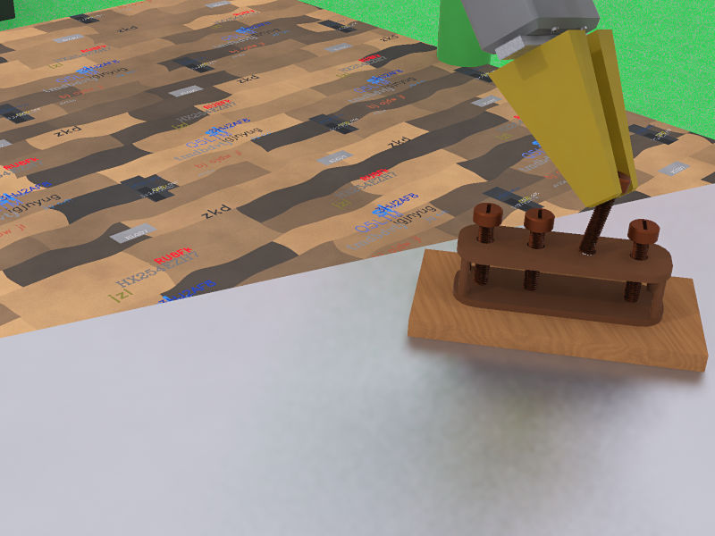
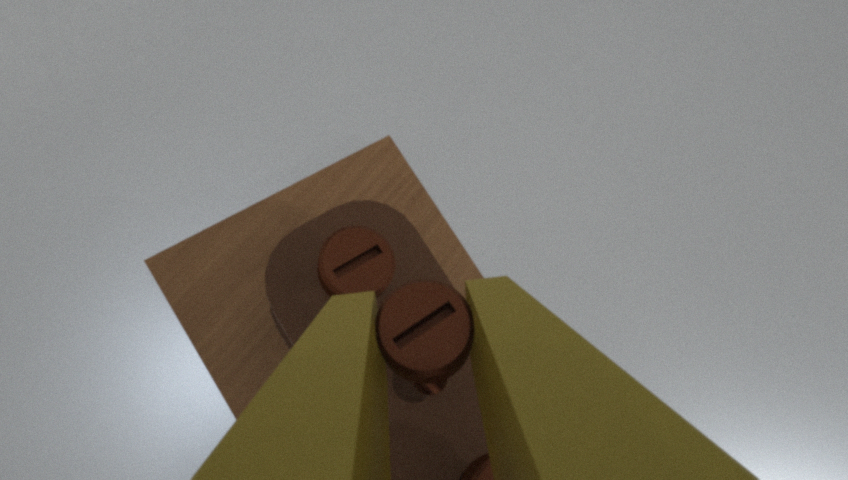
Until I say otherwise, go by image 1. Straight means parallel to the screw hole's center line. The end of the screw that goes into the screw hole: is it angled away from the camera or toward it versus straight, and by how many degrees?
Toward the camera, 9°
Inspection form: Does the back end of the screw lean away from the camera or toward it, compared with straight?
The back end leans 9° away from the camera.
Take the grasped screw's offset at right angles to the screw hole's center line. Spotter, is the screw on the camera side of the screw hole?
Yes
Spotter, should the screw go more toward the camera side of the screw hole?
No
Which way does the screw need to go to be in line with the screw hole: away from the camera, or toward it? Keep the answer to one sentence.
It needs to go away from the camera.
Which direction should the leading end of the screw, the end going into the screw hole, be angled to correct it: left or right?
right
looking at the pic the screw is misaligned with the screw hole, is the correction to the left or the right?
to the right
